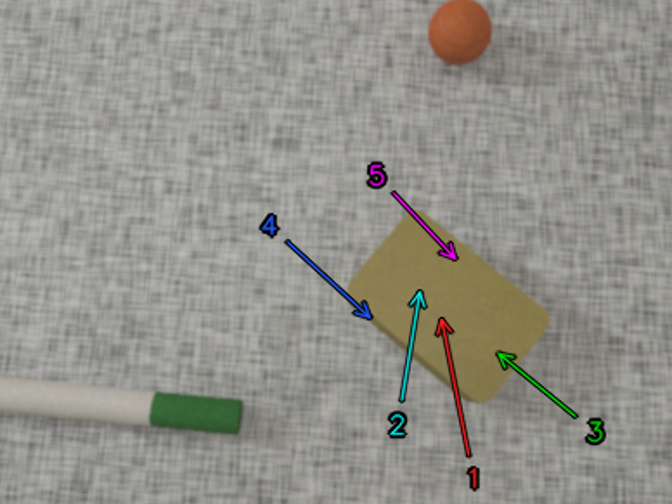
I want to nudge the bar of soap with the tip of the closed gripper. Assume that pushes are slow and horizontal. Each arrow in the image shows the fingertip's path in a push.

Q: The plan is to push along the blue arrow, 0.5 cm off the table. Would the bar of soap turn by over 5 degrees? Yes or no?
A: Yes
